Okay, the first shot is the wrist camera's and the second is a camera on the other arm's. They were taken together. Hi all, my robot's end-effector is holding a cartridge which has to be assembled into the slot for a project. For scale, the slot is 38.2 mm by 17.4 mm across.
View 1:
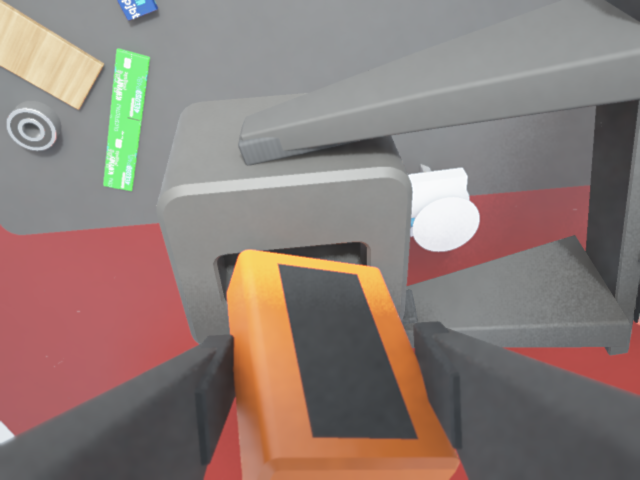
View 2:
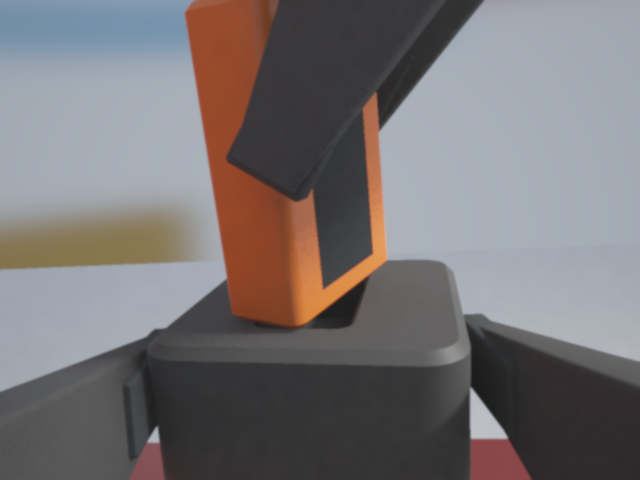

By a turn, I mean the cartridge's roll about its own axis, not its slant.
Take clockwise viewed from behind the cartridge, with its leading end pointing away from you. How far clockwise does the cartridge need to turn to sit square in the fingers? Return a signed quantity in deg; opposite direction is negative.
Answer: -22
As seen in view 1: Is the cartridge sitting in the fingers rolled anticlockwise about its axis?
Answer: no
